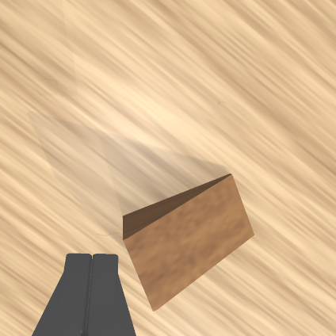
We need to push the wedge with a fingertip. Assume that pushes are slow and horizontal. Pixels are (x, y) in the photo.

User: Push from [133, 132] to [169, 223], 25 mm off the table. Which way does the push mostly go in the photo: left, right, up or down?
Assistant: down

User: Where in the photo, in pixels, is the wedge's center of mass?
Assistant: [176, 238]

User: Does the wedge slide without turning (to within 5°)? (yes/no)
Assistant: yes
